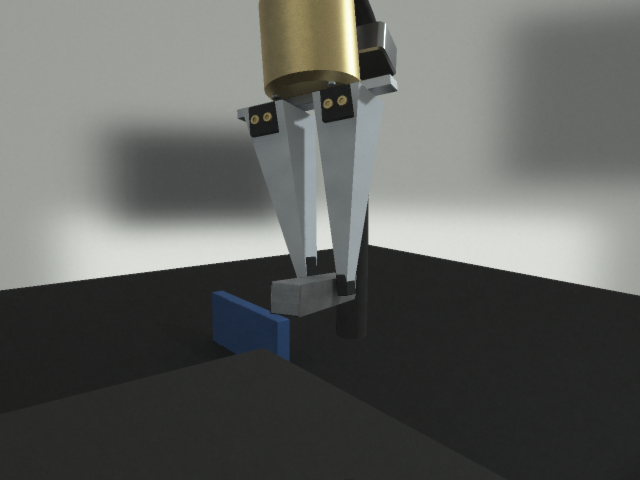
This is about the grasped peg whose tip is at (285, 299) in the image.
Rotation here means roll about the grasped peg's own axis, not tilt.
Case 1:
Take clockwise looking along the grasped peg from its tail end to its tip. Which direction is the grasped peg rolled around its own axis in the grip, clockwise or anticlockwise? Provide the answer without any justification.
anticlockwise
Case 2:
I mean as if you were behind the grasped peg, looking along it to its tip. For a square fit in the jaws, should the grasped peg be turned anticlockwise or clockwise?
clockwise
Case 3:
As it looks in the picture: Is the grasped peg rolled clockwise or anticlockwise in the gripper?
clockwise
